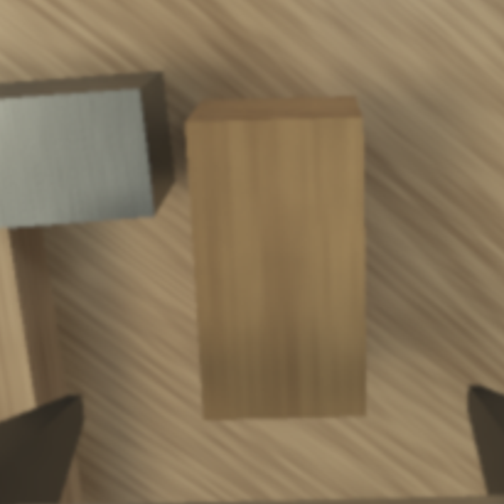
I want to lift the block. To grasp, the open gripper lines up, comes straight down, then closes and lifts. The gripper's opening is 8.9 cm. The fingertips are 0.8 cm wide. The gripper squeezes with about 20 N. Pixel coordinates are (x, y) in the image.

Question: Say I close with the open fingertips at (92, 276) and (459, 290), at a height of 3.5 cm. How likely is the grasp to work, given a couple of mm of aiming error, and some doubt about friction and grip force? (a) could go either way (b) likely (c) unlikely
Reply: c
